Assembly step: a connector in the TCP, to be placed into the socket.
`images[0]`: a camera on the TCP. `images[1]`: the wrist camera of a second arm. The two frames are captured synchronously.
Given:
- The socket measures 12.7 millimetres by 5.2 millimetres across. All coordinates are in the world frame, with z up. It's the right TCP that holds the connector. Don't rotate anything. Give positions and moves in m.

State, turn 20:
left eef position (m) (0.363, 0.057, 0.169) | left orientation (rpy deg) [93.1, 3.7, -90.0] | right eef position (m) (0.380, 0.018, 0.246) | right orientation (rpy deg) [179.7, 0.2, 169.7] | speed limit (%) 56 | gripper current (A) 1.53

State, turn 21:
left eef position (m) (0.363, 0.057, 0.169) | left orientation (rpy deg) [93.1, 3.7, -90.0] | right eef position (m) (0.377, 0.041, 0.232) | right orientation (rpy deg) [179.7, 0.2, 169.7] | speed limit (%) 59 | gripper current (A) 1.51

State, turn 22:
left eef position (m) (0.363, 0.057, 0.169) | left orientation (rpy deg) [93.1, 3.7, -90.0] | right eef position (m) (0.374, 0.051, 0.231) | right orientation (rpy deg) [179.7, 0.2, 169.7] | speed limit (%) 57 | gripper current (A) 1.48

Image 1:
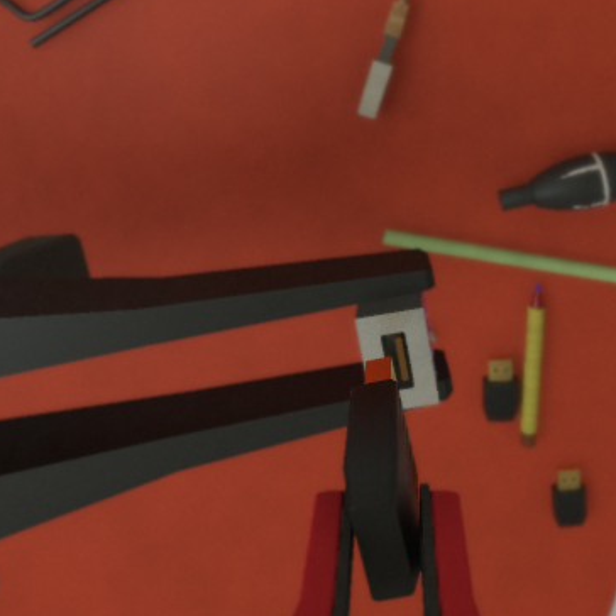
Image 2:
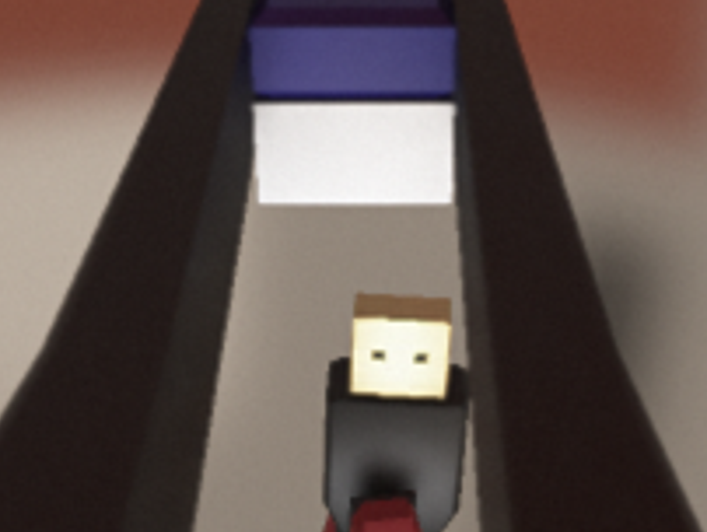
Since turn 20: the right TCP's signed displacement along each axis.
(-0.006, 0.033, -0.015)
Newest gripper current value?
1.48 A
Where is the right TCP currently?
(0.374, 0.051, 0.231)
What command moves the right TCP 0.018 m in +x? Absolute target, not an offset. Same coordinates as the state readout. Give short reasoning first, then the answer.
Now at (0.374, 0.051, 0.231)
Move by (0.018, 0.000, 0.000)
x: 0.374 + 0.018 = 0.392
y: 0.051 + 0.000 = 0.051
z: 0.231 + 0.000 = 0.231
So: (0.392, 0.051, 0.231)
